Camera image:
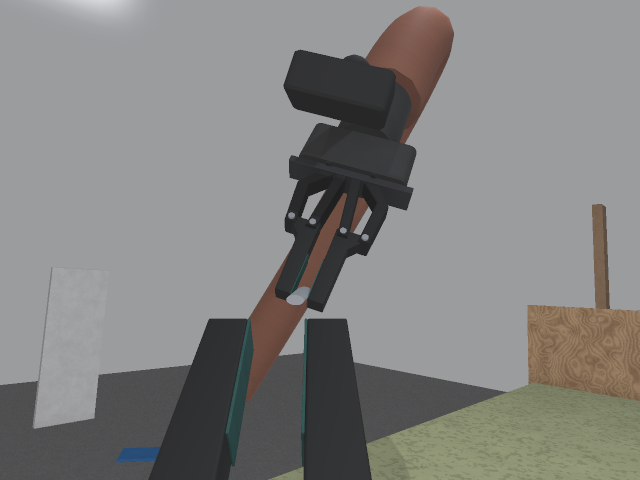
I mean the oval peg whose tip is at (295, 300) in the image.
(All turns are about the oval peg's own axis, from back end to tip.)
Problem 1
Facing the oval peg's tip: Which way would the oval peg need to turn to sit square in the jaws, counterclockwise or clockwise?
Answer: Clockwise

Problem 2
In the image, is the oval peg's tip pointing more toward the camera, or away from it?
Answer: Toward

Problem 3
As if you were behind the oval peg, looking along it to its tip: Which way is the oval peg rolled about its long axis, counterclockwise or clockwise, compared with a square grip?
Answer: Clockwise
